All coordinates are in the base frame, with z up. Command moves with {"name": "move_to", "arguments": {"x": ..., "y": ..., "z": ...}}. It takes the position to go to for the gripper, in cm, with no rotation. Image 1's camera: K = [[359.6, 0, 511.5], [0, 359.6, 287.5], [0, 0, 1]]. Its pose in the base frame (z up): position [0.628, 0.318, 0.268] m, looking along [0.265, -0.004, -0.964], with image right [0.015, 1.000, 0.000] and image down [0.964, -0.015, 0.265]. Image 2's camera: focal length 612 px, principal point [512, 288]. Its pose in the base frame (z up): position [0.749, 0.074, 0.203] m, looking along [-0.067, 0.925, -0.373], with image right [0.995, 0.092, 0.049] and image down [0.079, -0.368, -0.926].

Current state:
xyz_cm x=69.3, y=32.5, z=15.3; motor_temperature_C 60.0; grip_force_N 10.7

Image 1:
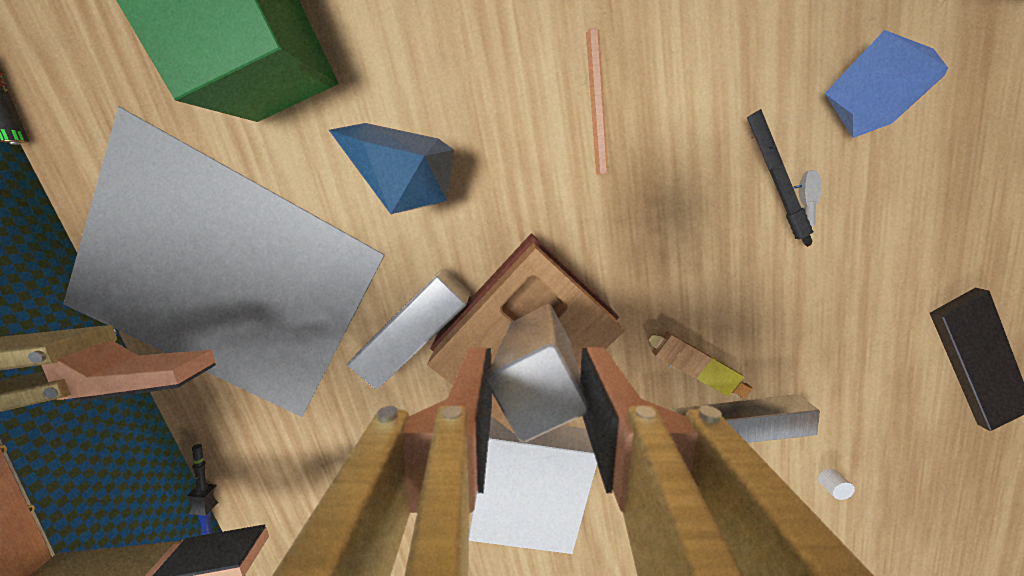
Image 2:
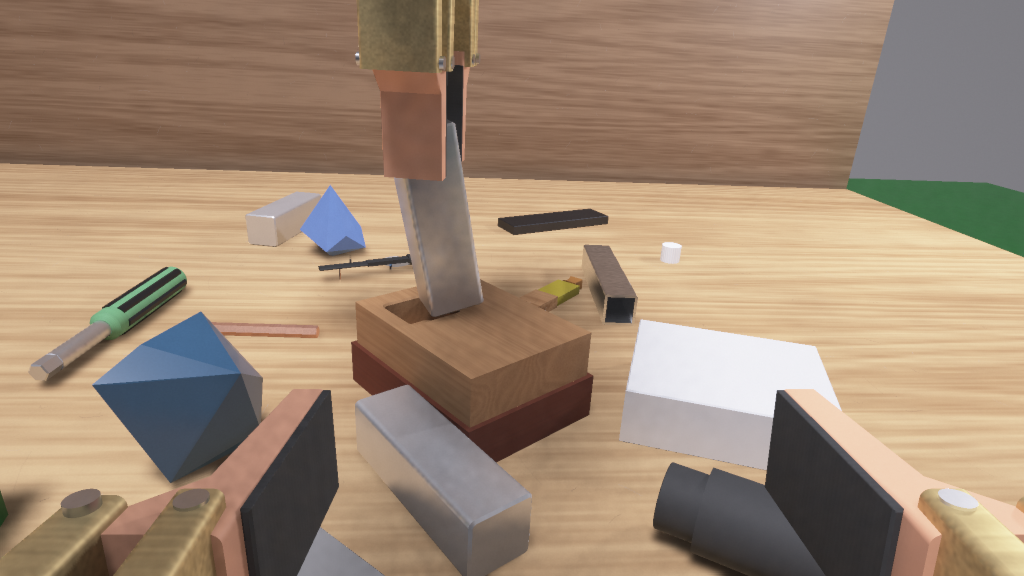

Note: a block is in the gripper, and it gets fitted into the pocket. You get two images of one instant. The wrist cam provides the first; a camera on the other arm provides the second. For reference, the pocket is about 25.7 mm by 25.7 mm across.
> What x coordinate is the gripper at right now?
69.3 cm
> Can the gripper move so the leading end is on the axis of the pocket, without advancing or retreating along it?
{"name": "move_to", "arguments": {"x": 68.0, "y": 32.2, "z": 15.3}}
